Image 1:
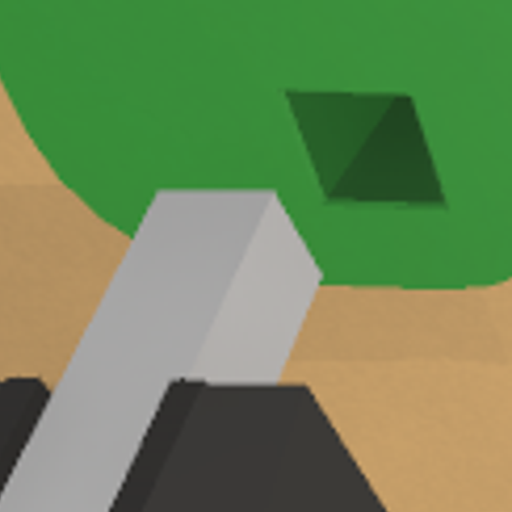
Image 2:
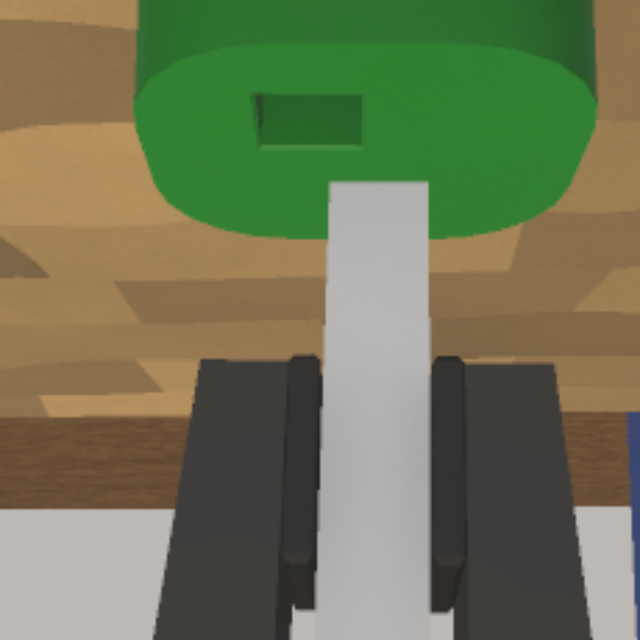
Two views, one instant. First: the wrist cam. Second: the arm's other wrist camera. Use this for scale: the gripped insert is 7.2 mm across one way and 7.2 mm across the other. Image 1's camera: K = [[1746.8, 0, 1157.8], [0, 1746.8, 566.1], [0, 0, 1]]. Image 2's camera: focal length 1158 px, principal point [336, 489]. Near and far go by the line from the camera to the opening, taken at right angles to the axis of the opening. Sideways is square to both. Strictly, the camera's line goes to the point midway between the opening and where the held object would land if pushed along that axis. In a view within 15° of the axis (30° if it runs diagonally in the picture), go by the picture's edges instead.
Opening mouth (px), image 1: [365, 151]
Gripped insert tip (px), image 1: [242, 234]
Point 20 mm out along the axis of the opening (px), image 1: [236, 340]
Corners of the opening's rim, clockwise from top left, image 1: [282, 93], [408, 98], [443, 206], [324, 201]
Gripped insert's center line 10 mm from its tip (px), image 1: [186, 353]
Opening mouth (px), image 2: [310, 123]
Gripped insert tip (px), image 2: [378, 210]
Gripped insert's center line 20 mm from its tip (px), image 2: [374, 454]
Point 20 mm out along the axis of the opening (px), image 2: [307, 368]
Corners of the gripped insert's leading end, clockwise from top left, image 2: [329, 181], [428, 182], [424, 237], [332, 236]
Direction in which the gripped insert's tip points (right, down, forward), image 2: [0.03, -0.94, 0.35]
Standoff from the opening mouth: 0.79 cm
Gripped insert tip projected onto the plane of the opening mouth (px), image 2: [378, 115]
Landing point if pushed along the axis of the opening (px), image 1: [292, 165]
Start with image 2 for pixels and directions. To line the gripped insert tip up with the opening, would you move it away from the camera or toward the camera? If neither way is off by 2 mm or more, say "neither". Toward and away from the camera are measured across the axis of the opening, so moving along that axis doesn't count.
neither
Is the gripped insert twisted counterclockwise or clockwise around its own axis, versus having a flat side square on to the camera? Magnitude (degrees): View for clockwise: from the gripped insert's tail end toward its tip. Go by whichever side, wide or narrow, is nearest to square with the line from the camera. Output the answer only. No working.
0°
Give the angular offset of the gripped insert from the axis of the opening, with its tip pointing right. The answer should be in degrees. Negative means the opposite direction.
1
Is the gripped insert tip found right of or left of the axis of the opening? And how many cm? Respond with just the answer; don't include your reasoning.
Right, 0.53 cm
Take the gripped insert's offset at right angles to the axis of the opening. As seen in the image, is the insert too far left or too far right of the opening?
Too far right
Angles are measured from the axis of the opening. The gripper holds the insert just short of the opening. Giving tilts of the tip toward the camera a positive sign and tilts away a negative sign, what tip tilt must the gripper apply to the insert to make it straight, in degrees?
+10°
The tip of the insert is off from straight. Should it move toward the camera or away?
toward
